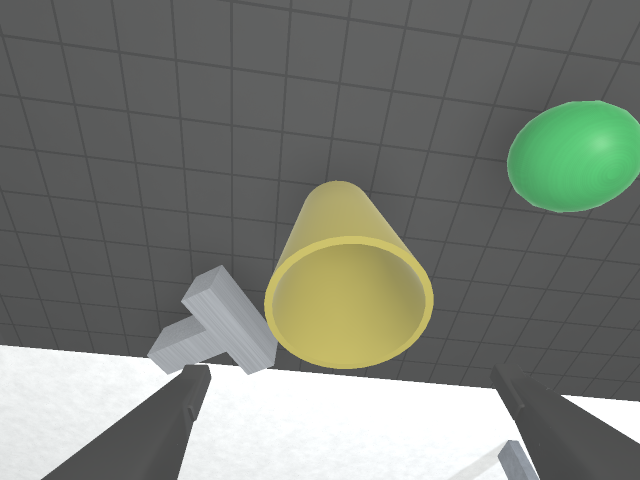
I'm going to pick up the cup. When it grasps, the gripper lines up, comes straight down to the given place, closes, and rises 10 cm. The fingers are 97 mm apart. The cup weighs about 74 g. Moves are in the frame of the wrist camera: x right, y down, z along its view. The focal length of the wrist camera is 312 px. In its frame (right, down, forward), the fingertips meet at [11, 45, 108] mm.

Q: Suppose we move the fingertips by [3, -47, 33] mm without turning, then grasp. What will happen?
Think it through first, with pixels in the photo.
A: Open fingertips: [243, 236] and [458, 235]
Their height above the table: 93 mm
Way in: clear.
The fingers overlap it by 17 mm from their tips.
They meet a corner or a slope.
That's too steep for friction to hold.
Answer: It slips out as the fingers close.

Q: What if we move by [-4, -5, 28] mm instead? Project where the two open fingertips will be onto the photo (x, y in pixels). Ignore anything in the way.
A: [224, 332] and [446, 332]

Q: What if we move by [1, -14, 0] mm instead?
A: [214, 330] and [494, 329]

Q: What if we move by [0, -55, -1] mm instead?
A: [209, 211] and [492, 210]

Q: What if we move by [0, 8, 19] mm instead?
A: [227, 372] and [465, 371]

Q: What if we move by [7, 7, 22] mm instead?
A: [244, 365] and [478, 364]

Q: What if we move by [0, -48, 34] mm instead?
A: [237, 235] and [449, 234]

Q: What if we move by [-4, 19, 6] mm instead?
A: [206, 416] and [472, 415]

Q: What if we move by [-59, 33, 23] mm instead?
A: [88, 427] and [319, 427]
